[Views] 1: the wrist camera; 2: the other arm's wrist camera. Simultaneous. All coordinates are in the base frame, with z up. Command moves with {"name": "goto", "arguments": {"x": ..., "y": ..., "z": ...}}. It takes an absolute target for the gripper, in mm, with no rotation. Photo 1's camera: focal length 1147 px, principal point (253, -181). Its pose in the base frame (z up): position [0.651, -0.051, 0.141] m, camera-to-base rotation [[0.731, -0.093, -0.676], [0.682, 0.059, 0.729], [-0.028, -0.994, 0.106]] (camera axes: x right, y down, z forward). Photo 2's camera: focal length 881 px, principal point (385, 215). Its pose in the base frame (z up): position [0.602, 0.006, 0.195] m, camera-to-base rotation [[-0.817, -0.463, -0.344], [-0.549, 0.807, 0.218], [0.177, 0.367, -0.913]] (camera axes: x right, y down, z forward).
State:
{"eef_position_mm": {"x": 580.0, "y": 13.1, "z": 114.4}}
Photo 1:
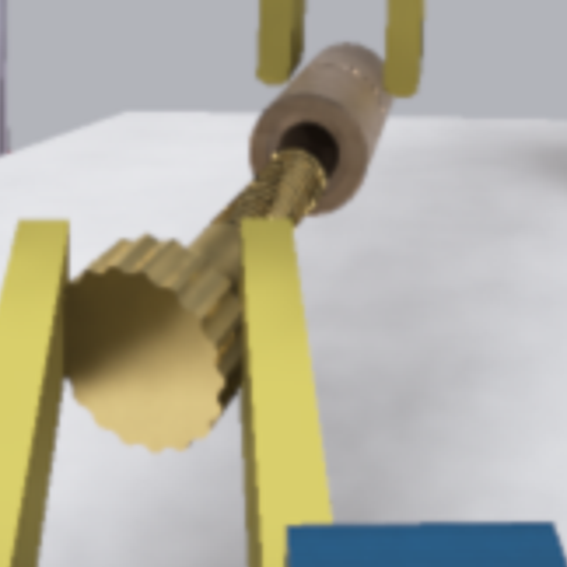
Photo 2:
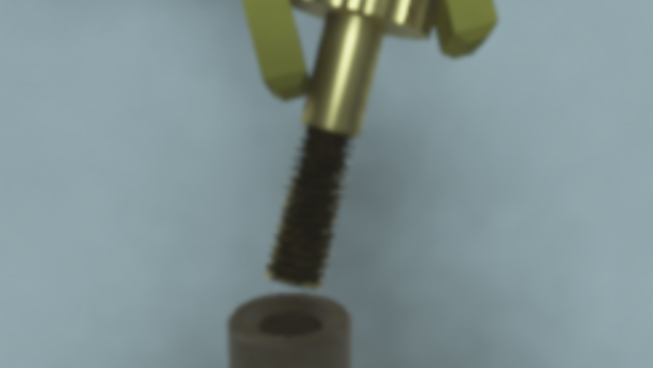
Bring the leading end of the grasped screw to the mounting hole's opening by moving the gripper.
{"name": "goto", "arguments": {"x": 578.8, "y": 15.9, "z": 115.8}}
